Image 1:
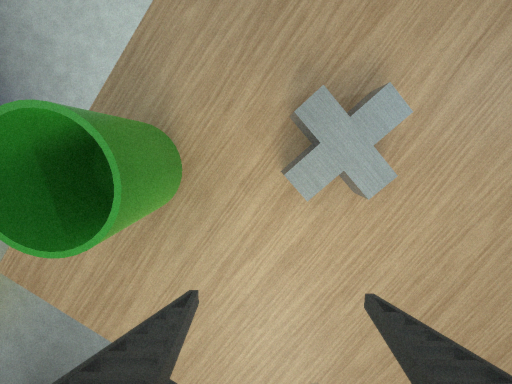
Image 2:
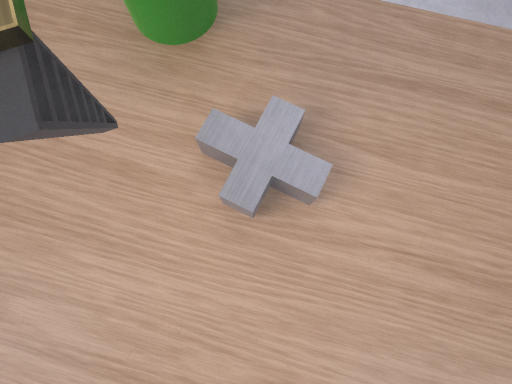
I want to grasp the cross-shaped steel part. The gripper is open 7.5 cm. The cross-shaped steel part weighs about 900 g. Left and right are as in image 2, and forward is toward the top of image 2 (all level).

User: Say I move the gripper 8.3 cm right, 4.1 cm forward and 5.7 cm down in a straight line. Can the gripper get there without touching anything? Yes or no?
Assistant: Yes
